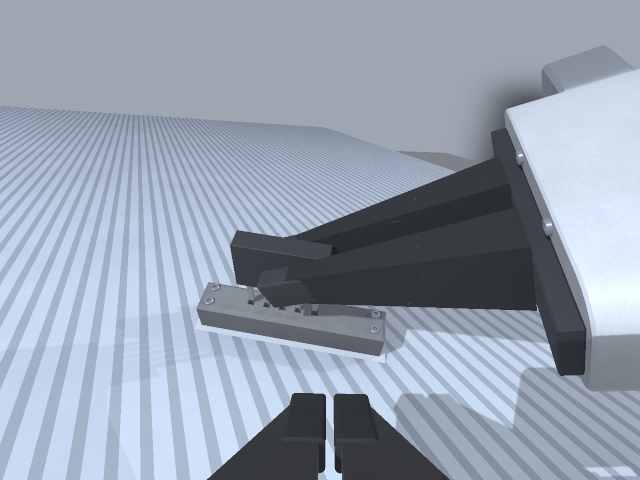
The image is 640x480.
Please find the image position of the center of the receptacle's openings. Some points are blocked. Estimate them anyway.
[282, 306]
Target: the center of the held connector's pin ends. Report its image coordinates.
[282, 303]
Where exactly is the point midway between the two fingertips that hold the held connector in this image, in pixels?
[273, 272]
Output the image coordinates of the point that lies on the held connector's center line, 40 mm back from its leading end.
[281, 249]
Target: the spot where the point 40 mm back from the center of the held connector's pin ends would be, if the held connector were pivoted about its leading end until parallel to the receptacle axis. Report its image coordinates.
[281, 249]
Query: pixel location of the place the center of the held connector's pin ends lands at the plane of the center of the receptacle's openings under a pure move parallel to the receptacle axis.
[283, 306]
